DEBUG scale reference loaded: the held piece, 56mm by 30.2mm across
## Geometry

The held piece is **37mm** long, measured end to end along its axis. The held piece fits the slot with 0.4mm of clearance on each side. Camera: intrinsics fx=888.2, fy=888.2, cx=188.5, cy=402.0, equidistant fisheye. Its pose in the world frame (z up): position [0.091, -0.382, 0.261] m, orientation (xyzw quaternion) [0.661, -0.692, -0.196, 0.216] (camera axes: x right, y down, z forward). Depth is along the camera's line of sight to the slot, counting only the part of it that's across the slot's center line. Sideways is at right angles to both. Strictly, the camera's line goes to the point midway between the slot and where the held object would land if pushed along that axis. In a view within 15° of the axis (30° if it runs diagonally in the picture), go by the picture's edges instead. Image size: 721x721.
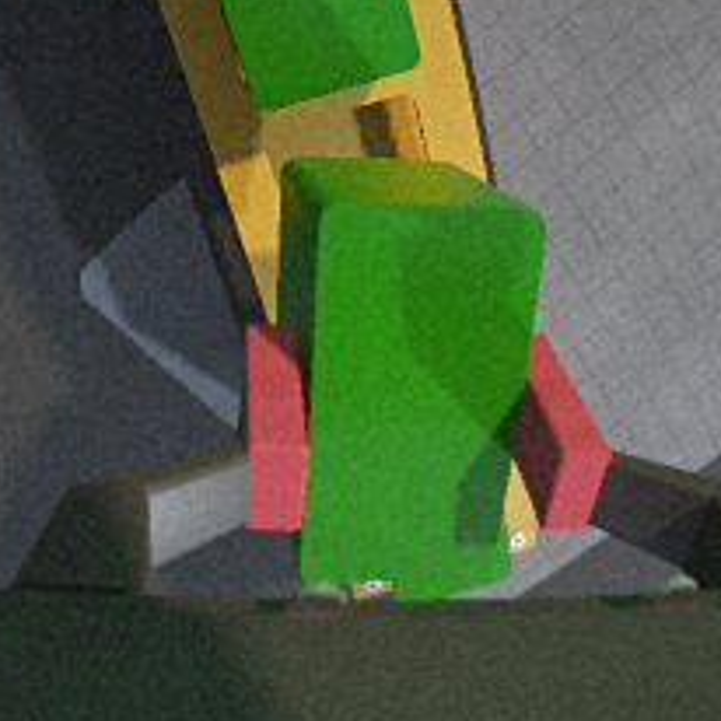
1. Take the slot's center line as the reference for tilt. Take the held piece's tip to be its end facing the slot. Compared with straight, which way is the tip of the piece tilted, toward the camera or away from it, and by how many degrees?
Away from the camera, 8.3°
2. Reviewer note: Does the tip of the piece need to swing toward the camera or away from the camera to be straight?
The tip needs to swing 8.3° toward the camera.
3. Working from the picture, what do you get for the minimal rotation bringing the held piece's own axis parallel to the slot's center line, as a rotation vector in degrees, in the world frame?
[0, -9, 0]
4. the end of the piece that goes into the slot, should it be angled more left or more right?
right
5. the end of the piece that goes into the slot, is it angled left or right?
left
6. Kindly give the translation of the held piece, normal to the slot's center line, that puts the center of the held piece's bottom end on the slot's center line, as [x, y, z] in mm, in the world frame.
[0.1, -9.0, 0.0]
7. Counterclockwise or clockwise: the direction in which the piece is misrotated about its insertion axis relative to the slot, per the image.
clockwise
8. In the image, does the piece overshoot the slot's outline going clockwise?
Yes.
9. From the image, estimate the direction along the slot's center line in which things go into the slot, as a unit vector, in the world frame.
[0.00, 0.00, -1.00]
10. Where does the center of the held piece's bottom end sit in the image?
[363, 319]
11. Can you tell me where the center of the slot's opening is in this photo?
[371, 240]
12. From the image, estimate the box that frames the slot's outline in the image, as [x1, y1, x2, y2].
[260, 90, 464, 372]
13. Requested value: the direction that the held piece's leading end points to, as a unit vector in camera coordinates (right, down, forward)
[-0.03, -0.42, 0.91]
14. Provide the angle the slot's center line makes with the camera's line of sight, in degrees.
27.0
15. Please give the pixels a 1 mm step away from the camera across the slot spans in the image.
4.4
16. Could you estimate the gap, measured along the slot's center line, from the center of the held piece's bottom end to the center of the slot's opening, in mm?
33.3
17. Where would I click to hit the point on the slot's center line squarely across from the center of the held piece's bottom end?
[413, 317]
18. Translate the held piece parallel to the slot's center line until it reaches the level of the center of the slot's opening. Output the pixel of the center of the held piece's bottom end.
[328, 241]
